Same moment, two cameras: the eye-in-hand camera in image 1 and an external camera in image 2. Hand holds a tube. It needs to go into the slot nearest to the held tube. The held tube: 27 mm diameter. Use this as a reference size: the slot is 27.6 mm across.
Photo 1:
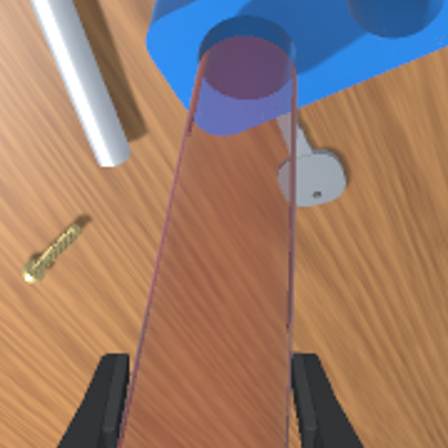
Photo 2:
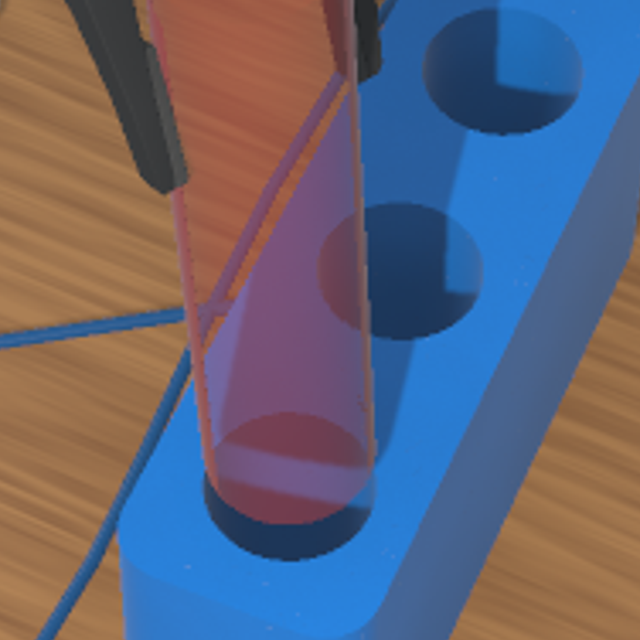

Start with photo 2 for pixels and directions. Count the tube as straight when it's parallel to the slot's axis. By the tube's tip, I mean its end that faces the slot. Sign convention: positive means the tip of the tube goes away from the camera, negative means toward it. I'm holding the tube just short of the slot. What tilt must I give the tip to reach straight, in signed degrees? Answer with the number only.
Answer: -2
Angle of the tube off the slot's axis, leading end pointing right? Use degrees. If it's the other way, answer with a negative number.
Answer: +3
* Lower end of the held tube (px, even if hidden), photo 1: (247, 78)
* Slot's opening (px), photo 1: (247, 59)
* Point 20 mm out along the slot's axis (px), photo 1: (246, 98)
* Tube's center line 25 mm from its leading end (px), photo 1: (240, 132)
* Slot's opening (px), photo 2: (289, 485)
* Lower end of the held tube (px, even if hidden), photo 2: (289, 452)
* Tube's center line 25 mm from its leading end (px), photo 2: (282, 369)
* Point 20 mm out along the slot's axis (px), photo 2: (289, 418)
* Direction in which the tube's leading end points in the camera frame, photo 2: [0.06, 0.55, 0.83]
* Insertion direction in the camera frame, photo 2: [0.01, 0.58, 0.82]
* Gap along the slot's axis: 10.1 mm
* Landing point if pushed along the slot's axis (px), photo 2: (289, 485)
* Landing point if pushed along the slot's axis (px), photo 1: (247, 59)
